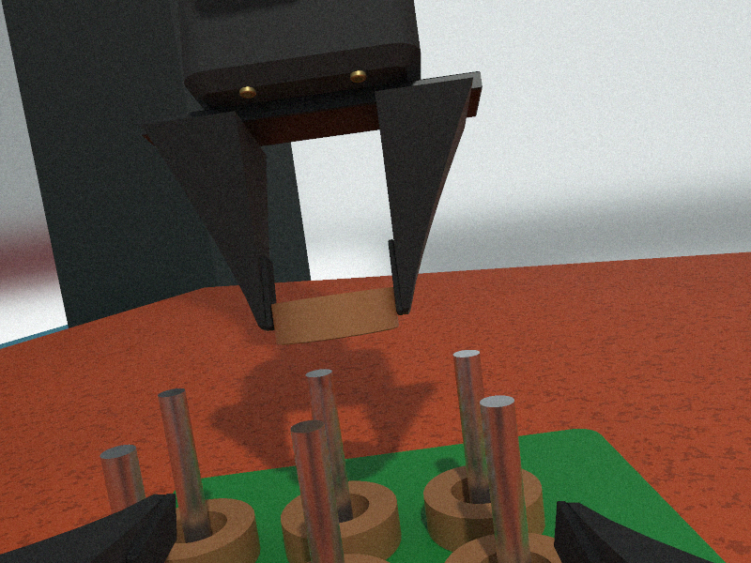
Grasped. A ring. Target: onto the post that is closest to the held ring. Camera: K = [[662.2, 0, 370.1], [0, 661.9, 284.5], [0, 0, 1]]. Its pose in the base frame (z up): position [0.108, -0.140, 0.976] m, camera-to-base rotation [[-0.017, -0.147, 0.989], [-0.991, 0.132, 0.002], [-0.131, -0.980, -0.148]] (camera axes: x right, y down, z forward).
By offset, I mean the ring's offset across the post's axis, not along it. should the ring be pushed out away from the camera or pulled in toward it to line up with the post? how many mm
pushed out away from the camera, 2.9 mm
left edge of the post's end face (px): (305, 375)
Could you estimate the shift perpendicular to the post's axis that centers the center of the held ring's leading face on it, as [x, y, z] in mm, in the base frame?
[2.2, 8.1, 0.0]
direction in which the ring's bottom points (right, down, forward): [0.14, 0.99, -0.02]
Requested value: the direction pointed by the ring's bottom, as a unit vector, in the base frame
[-0.17, -0.01, -0.99]
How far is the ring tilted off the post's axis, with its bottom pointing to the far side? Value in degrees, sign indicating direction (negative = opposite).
-10
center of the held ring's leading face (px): (338, 335)
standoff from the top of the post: 12.0 mm
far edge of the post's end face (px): (318, 369)
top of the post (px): (318, 373)
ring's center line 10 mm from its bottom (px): (333, 304)
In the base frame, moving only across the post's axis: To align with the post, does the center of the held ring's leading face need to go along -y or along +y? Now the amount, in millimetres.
8.1 mm +y
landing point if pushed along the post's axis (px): (343, 371)
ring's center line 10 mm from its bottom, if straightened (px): (333, 304)
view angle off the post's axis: 75°
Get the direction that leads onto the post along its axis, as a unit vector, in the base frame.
[0.00, 0.00, -1.00]
